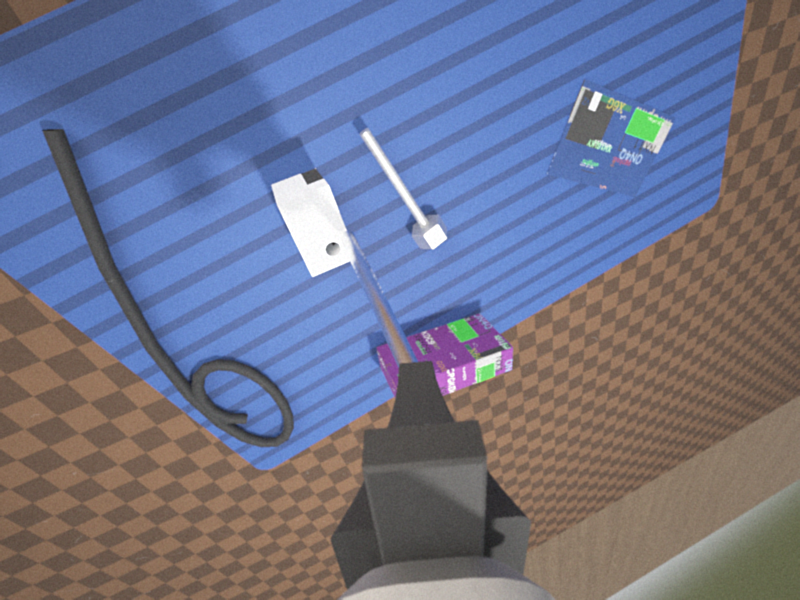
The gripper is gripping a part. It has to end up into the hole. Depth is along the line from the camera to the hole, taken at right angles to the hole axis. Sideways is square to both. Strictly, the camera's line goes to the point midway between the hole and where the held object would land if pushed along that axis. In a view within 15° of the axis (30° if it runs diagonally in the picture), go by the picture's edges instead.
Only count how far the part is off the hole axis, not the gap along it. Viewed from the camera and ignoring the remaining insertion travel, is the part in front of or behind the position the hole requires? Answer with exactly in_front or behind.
in_front

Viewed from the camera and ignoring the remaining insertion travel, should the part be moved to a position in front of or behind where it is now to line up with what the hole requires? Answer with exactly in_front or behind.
behind

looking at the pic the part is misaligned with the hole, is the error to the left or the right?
to the right

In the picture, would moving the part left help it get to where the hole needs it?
Yes

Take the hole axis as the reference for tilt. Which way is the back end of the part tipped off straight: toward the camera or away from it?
The back end is tipped away from the camera.
